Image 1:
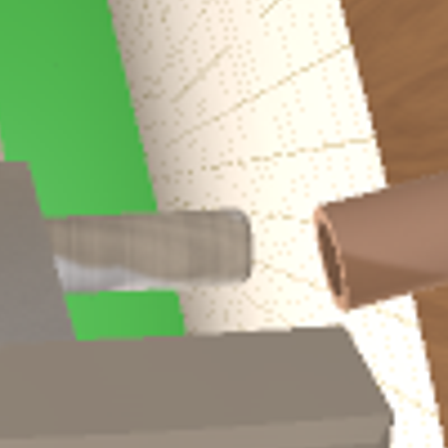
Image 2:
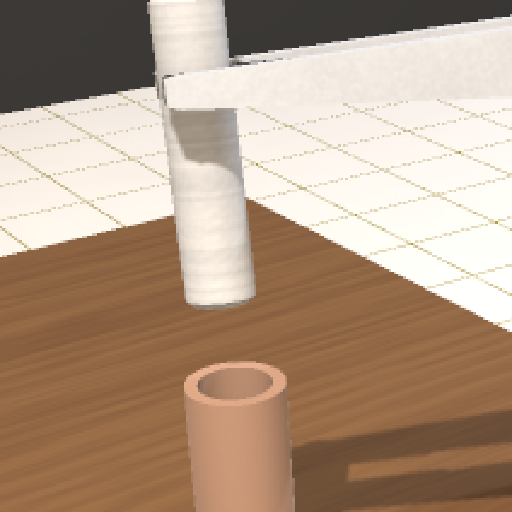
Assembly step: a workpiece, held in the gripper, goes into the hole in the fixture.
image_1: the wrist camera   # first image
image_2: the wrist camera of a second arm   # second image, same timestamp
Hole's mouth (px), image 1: [330, 259]
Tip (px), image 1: [247, 246]
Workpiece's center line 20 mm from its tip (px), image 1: [91, 253]
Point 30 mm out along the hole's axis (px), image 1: [105, 314]
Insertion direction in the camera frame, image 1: [0.97, -0.23, -0.01]
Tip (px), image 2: [221, 302]
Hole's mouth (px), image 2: [235, 383]
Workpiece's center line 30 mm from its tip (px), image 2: [195, 82]
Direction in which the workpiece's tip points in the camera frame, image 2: [0.08, 0.95, 0.31]
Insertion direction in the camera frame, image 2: [0.01, 0.87, 0.49]
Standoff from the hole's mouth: 10.4 mm
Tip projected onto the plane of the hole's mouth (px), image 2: [227, 370]
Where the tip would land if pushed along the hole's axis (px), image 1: [324, 226]

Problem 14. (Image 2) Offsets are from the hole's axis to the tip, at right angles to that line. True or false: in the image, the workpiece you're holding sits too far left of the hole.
True

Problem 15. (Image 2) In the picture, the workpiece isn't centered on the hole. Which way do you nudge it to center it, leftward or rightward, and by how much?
Rightward, 0.9 mm

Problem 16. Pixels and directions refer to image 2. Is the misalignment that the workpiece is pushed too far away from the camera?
Yes

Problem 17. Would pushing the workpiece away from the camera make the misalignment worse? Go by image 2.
Yes

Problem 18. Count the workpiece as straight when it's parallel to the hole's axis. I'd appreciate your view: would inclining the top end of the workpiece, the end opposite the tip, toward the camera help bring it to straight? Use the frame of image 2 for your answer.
Yes

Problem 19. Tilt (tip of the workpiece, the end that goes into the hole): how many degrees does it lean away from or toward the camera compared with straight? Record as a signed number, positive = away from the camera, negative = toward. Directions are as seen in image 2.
-11°

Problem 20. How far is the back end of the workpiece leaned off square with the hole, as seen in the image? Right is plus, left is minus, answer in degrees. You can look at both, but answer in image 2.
-2°

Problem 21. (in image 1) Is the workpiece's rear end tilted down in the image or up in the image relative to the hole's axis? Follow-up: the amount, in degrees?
Up, 11 deg
